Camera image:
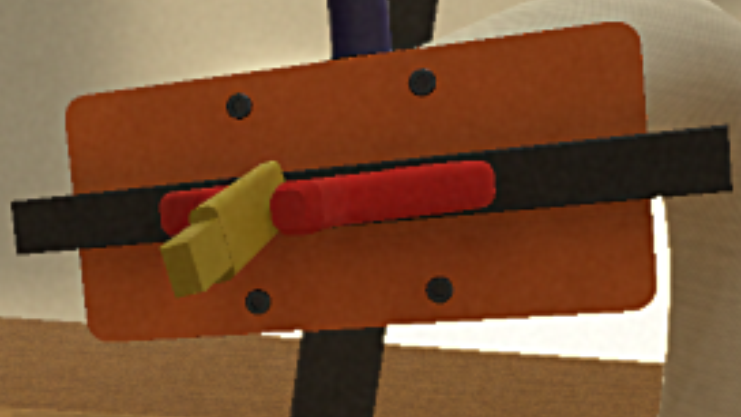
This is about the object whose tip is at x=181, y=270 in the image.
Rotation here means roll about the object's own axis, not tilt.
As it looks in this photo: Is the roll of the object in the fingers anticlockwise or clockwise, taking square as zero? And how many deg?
10° anticlockwise
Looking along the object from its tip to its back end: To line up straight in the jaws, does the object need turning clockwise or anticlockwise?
clockwise
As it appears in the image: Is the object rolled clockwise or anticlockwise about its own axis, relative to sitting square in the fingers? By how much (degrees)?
10° anticlockwise
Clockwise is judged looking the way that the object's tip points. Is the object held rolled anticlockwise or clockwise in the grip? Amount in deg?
10° clockwise
